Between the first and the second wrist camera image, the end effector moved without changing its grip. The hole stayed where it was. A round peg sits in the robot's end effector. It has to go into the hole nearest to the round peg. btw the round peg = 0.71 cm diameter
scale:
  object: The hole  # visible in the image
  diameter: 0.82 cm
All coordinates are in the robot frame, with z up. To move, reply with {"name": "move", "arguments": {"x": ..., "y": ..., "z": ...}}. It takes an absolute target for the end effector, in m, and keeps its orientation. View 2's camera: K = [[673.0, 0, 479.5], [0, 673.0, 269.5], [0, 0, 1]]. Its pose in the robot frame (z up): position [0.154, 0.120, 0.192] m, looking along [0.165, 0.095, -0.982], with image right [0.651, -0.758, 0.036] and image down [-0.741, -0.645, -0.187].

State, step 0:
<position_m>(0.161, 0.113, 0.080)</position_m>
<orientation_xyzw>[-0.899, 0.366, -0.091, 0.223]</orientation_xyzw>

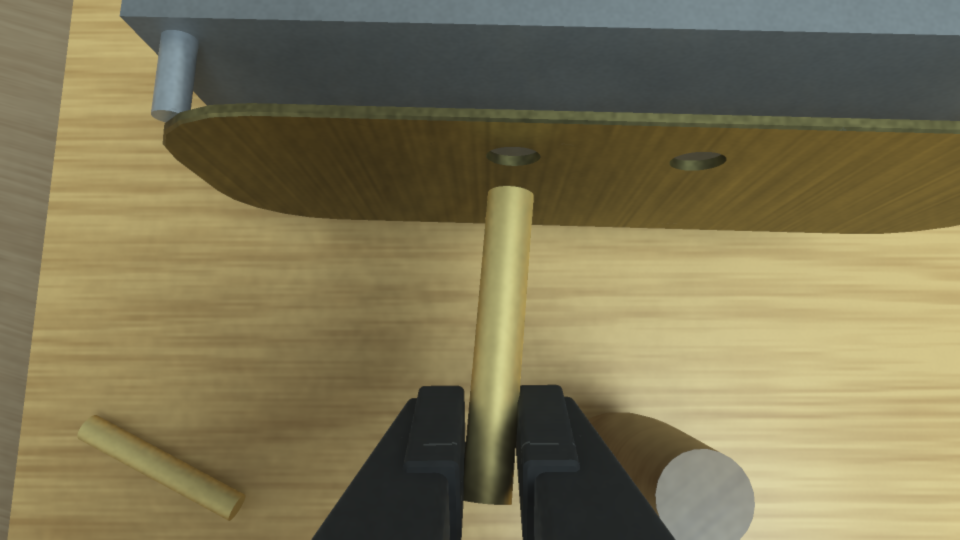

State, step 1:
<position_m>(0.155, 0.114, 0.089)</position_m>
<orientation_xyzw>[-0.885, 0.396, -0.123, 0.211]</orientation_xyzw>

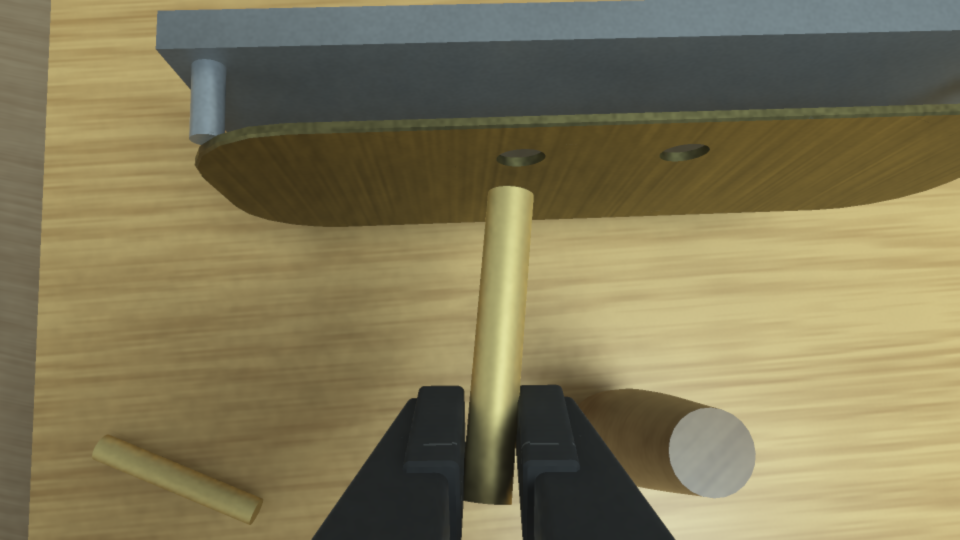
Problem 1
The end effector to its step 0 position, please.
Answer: {"name": "move", "arguments": {"x": 0.161, "y": 0.113, "z": 0.080}}

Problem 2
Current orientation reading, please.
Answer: [-0.885, 0.396, -0.123, 0.211]
